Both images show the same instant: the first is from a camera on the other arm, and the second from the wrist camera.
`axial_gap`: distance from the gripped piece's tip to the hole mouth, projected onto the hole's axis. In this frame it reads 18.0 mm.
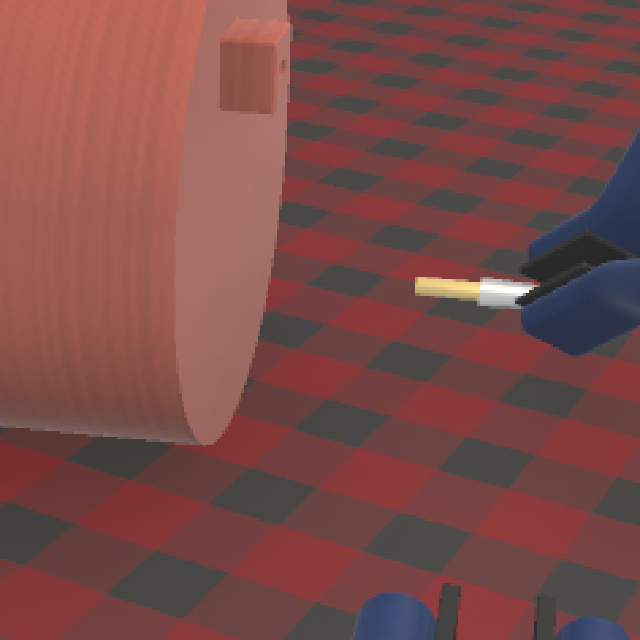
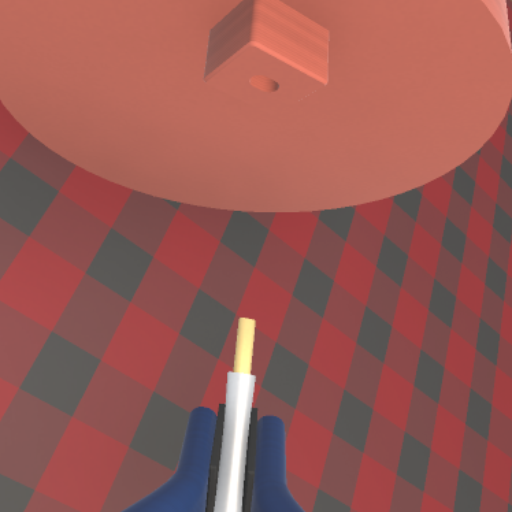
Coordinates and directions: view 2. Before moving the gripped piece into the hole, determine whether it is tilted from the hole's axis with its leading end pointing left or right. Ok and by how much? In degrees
right, 1 degree
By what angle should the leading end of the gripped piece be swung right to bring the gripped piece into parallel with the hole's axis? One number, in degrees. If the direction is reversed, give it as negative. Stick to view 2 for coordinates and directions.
-1
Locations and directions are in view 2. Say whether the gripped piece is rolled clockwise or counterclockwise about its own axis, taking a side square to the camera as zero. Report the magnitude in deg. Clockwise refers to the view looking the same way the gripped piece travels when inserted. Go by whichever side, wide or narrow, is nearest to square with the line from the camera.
clockwise, 20 degrees
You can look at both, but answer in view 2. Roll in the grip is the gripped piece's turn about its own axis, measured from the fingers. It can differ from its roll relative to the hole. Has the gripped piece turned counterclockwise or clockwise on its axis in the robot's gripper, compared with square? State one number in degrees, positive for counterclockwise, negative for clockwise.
-20
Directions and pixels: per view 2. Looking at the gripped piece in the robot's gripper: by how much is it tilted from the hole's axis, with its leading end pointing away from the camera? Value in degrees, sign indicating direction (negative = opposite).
0
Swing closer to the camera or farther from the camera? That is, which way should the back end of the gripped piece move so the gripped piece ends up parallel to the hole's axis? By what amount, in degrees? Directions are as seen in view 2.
0 degrees
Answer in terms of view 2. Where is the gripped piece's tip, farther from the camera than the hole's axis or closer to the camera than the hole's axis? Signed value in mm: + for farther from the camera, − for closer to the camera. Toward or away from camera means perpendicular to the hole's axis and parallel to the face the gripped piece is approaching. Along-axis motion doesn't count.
59.1
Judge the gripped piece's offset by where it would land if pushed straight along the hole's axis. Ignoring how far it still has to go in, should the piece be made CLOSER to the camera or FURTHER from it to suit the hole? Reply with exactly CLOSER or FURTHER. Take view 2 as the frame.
CLOSER
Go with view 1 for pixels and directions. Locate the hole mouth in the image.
[283, 67]
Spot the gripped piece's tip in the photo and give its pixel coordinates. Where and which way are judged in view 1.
[416, 285]
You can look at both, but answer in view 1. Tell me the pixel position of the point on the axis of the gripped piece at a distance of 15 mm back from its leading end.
[503, 294]
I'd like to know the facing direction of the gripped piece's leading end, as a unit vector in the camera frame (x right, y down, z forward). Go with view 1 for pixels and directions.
[-0.99, -0.08, 0.09]
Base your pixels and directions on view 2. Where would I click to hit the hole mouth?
[264, 83]
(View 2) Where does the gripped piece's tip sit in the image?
[247, 319]
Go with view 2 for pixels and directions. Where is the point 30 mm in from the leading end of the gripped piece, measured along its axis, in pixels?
[231, 476]
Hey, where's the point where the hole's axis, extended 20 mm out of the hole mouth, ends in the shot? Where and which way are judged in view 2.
[252, 232]
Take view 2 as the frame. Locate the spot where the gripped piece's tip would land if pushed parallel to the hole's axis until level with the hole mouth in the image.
[253, 238]
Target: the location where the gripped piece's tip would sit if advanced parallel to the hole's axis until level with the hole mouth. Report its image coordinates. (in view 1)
[312, 276]
